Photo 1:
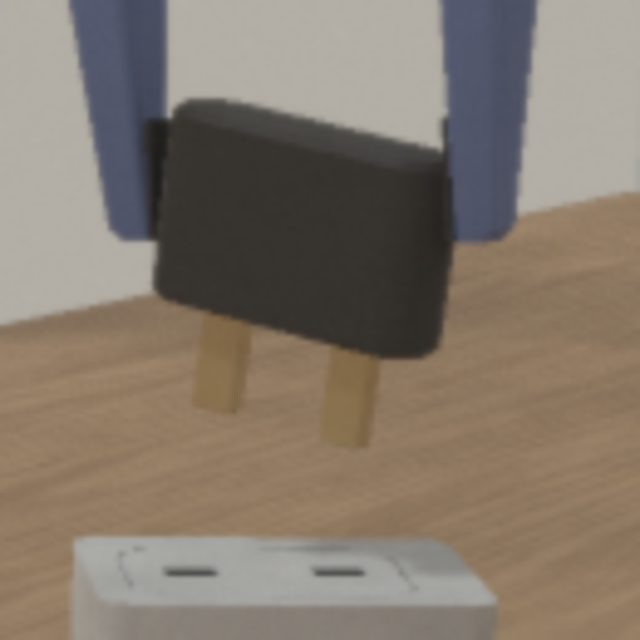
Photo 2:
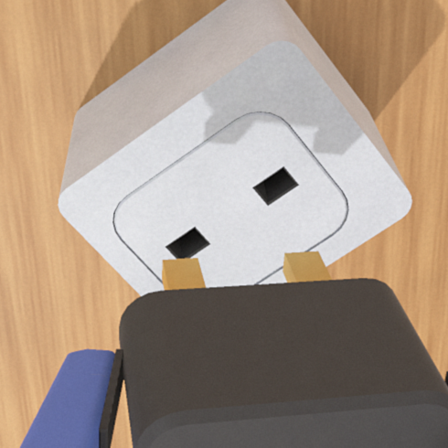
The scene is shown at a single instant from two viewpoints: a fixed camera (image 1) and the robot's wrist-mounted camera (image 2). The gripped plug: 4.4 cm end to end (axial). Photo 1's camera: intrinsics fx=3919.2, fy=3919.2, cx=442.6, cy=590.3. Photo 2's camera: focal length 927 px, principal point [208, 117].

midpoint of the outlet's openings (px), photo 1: [264, 572]
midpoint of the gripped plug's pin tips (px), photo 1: [279, 426]
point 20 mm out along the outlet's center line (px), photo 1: [269, 438]
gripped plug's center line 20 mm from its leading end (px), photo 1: [297, 294]
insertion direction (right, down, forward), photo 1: [-0.04, 0.98, 0.21]
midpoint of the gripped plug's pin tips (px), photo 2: [240, 263]
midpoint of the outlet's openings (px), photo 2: [231, 216]
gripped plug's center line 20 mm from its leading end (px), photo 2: [265, 335]
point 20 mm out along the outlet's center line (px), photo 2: [239, 272]
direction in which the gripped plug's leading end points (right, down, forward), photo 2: [-0.17, -0.44, 0.88]
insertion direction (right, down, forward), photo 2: [-0.05, -0.42, 0.91]
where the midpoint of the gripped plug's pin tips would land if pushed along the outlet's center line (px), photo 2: [231, 203]
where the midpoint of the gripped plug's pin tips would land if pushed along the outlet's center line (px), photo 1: [274, 569]
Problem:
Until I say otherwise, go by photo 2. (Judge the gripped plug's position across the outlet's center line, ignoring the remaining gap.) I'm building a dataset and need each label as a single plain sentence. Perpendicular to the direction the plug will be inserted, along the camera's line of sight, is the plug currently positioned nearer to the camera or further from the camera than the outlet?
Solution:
It is positioned nearer to the camera.
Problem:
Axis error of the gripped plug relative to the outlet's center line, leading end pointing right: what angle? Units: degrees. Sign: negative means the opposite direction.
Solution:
-7
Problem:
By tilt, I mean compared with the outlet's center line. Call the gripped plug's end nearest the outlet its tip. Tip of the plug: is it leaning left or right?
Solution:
Left.
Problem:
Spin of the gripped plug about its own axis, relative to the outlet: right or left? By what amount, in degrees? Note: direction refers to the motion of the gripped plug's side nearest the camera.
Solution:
right, 40 degrees
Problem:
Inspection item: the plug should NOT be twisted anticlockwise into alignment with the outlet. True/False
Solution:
False
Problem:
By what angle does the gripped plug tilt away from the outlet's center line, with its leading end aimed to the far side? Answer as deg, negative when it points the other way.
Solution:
-3
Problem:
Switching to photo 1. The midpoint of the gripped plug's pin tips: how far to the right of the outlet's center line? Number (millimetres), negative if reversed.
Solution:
1.5
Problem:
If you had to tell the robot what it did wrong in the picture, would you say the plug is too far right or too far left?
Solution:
I'd say it's too far right.
